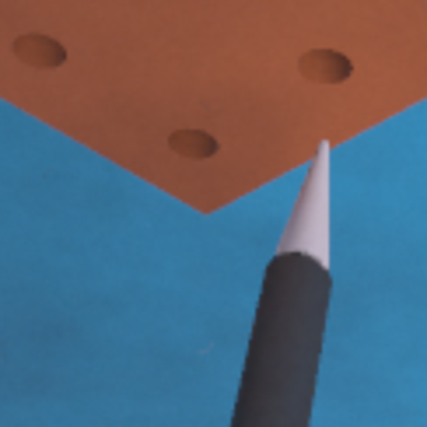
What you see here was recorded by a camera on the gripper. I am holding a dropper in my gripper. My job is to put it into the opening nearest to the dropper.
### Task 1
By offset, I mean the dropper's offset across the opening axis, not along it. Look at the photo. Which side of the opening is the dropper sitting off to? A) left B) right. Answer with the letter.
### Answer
B

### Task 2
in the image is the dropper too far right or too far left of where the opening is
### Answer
too far right

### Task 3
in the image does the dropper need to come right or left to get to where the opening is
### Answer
left

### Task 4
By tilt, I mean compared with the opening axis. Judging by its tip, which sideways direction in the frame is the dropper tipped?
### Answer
Right

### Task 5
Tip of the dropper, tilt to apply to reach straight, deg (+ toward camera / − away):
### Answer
9°
